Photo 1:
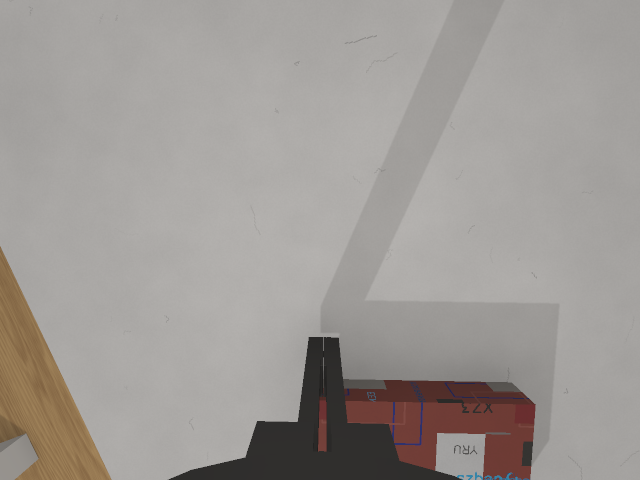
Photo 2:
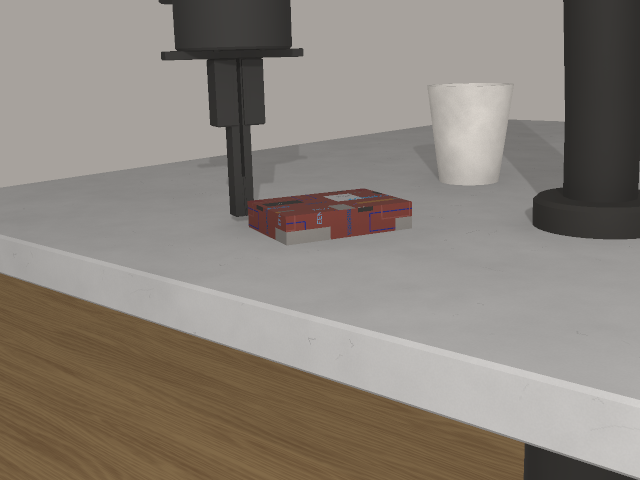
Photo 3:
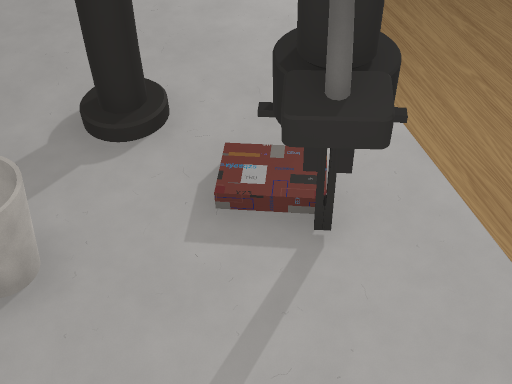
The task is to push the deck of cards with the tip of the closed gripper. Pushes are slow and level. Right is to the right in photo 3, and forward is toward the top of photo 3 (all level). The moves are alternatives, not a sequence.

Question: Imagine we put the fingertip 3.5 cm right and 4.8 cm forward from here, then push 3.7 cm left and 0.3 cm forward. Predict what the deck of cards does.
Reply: It slides along with almost no turn.

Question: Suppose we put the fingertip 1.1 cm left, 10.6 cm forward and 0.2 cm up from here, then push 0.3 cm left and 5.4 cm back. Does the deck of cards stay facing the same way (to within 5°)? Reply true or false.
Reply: false

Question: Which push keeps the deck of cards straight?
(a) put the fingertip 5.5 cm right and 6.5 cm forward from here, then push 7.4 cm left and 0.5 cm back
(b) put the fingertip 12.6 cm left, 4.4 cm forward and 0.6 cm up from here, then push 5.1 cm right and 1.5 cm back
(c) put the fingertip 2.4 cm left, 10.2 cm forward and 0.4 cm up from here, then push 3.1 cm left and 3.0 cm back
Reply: (a)
